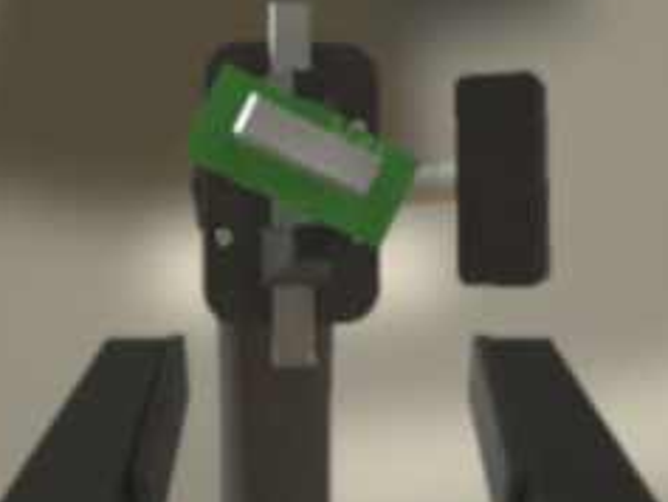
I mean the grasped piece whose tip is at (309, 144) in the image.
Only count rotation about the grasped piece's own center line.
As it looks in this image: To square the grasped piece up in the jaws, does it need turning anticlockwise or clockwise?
Anticlockwise
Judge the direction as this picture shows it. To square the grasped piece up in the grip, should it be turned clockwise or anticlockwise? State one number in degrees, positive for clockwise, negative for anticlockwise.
-26.8
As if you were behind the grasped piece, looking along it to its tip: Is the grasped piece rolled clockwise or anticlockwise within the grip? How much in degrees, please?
Anticlockwise, 26.8°
